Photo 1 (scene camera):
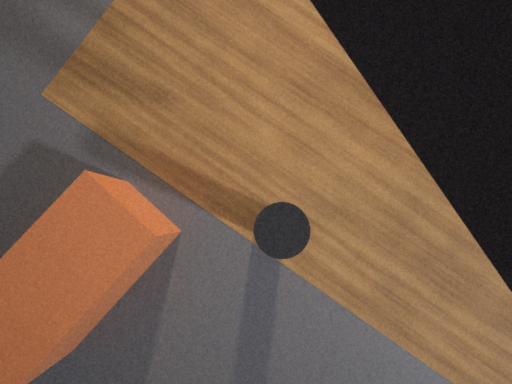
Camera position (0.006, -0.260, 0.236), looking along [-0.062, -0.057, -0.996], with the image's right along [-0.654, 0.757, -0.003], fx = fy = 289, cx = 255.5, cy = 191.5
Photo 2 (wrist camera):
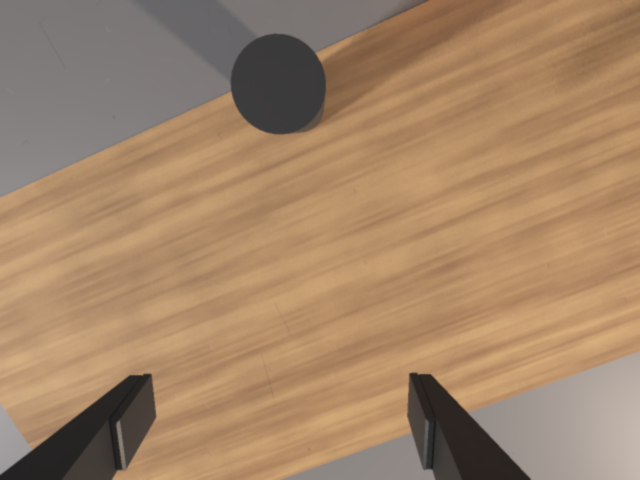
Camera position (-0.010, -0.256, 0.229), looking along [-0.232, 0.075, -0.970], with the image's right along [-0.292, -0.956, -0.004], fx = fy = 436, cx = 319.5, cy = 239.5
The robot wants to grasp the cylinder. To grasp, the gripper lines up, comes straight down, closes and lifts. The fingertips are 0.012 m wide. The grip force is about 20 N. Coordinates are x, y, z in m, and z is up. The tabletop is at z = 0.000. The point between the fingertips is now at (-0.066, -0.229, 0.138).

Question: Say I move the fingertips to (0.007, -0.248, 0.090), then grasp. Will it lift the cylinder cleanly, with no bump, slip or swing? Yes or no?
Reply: Yes

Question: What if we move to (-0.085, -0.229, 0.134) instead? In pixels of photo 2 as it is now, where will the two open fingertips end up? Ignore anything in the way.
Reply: (187, 450) and (423, 450)

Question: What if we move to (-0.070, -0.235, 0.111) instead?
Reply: (212, 349) and (413, 348)
